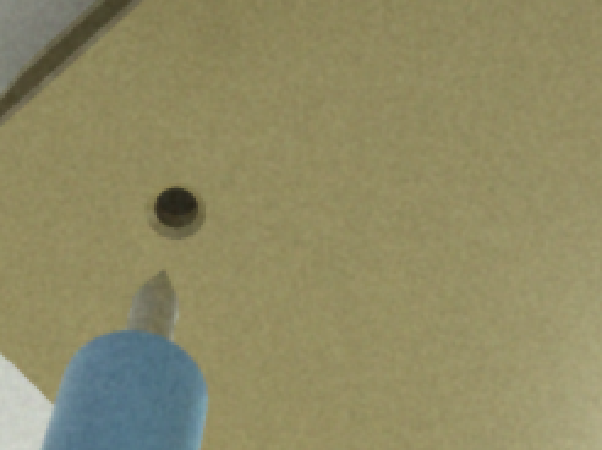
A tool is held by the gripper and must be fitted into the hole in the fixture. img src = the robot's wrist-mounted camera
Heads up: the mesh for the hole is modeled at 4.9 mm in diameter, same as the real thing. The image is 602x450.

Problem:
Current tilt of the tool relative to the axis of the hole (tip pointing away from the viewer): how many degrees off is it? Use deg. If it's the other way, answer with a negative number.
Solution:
0.4
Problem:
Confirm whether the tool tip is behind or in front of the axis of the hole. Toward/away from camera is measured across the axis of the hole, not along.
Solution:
In front
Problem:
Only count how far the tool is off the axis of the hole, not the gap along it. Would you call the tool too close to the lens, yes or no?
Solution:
Yes
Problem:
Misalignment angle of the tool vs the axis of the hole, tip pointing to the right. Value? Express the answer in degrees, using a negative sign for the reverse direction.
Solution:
1.0
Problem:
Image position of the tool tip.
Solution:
(163, 273)
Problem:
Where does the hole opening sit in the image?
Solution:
(175, 211)
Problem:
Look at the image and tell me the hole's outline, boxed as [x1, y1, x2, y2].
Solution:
[153, 190, 197, 231]
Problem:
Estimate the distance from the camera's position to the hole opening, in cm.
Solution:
20.7 cm
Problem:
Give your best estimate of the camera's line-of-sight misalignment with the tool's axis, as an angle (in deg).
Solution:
26.2°
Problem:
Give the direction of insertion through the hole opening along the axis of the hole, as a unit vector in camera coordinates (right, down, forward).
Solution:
[0.16, -0.59, 0.79]
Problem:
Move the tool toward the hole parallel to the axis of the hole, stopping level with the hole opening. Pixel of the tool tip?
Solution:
(182, 177)
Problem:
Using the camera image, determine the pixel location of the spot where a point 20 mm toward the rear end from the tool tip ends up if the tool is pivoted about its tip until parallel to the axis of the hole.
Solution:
(143, 371)
